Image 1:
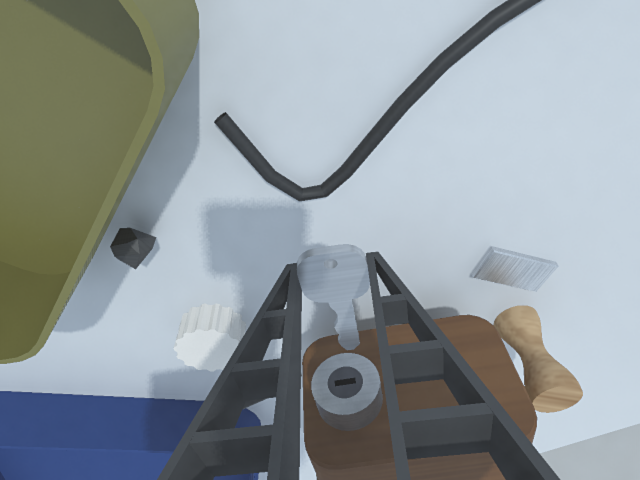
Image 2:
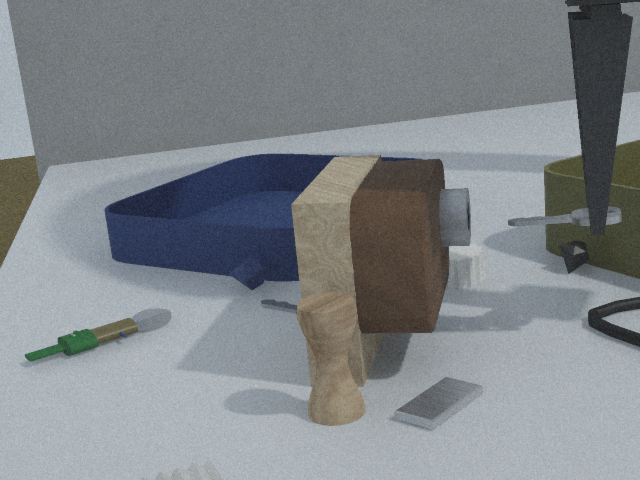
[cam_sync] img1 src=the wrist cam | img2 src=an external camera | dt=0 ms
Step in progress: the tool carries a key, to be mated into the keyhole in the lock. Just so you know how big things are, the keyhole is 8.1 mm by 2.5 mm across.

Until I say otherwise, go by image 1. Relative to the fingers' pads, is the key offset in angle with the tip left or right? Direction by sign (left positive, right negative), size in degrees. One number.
0
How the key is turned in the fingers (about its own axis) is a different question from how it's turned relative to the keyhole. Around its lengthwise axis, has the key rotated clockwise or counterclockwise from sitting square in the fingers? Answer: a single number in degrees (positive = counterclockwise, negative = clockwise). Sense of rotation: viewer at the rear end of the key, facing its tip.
0
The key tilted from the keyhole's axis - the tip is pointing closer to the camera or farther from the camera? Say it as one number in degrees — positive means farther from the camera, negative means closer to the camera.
2
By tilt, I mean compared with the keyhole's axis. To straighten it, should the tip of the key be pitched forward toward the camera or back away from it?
The tip should be pitched forward toward the camera.
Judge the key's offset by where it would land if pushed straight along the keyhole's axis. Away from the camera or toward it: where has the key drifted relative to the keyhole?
Away from it
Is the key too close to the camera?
No.
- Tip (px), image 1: (350, 347)
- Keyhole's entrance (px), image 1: (345, 381)
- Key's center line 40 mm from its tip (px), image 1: (332, 270)
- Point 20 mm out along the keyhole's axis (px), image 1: (337, 350)
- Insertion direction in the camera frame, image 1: [0.18, 0.76, 0.62]
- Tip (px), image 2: (508, 222)
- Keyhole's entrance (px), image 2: (468, 216)
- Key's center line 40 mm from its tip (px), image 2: (600, 215)
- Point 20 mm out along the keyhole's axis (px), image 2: (513, 215)
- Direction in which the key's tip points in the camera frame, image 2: [-0.97, 0.07, 0.24]
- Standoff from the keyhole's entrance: 17.9 mm
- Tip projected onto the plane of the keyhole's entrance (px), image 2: (468, 223)
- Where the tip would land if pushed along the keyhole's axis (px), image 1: (356, 375)
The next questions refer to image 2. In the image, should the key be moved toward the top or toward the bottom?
Top
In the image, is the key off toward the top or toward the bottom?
Bottom
